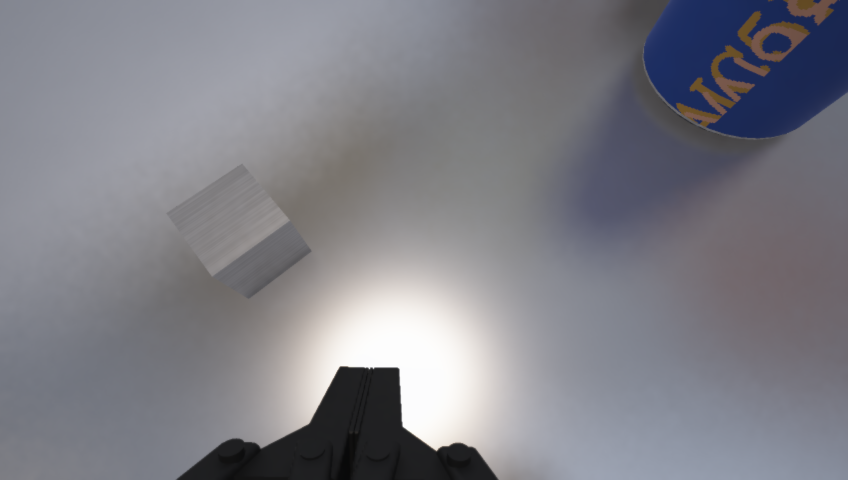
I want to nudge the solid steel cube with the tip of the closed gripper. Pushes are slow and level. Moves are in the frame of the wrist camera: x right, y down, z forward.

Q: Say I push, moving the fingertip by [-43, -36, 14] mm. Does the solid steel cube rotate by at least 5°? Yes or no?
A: Yes

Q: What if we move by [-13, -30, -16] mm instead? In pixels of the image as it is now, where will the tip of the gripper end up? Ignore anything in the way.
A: [302, 290]
